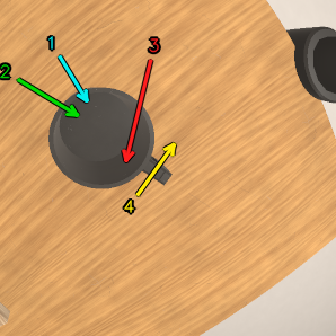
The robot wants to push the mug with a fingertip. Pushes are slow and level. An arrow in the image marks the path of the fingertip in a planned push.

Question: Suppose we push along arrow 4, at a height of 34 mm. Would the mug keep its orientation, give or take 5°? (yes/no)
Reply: no
